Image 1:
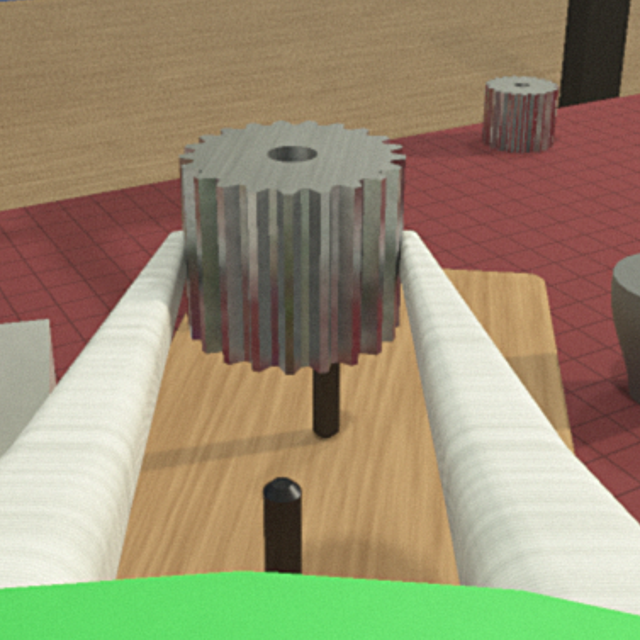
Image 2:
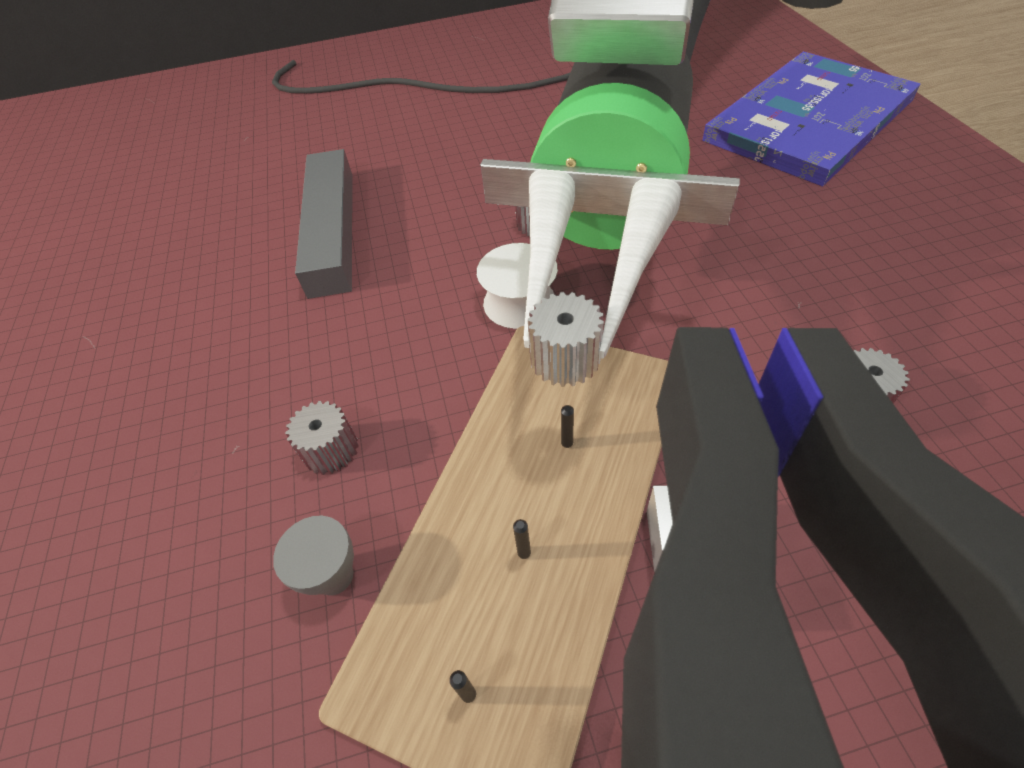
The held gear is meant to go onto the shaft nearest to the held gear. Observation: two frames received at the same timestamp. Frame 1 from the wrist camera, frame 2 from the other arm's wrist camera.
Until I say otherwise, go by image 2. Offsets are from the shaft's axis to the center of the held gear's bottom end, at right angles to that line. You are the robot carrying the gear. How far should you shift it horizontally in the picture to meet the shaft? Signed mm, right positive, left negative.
+1.2 mm
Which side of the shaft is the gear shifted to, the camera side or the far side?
The far side, 4.2 mm.
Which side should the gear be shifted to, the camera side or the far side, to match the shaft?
The camera side, 4.2 mm.
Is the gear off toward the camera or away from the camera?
away from the camera
